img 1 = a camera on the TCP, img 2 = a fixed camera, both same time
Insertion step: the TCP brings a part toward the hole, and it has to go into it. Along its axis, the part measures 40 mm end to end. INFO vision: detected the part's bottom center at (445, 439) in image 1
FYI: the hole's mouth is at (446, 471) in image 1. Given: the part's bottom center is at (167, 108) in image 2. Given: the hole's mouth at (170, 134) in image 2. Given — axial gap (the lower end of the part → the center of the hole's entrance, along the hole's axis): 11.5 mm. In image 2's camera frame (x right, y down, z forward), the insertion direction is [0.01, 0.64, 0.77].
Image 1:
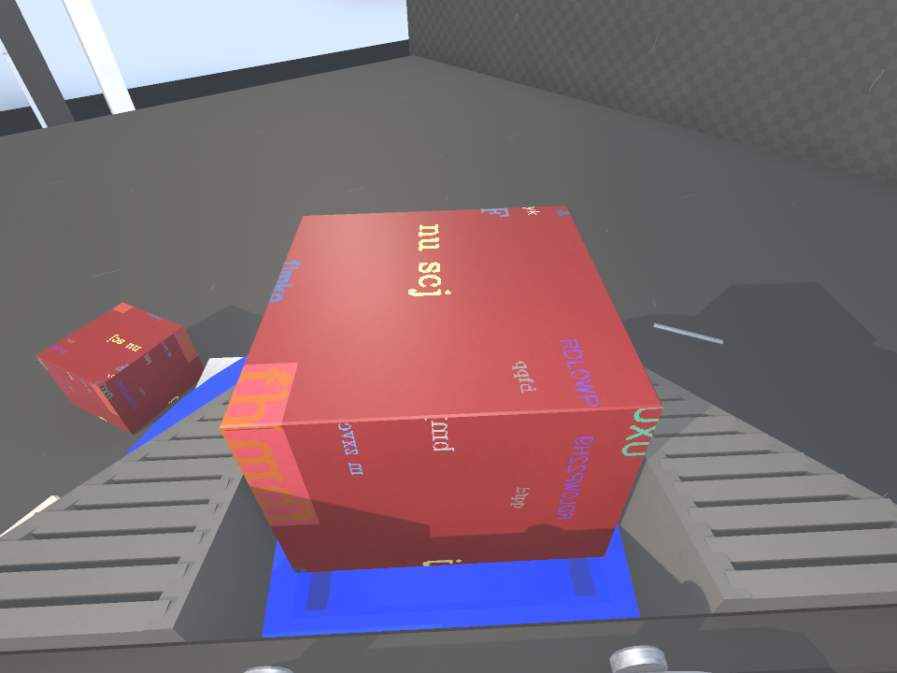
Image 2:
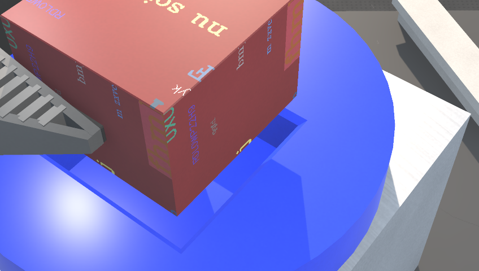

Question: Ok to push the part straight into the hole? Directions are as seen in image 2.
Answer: Yes. It's lined up and straight, so push it straight in.
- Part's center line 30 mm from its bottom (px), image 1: (440, 332)
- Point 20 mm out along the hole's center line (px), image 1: (444, 414)
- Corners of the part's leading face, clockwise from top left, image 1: (336, 359), (546, 349), (603, 557), (295, 573)
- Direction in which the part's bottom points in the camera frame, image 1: [0.02, 0.75, 0.66]
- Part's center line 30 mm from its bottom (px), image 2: (158, 30)
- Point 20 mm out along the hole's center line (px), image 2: (165, 88)
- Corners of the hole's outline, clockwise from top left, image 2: (40, 147), (163, 46), (298, 121), (180, 245)
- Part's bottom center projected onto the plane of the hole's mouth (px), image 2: (171, 134)
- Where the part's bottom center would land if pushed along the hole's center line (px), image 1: (446, 471)
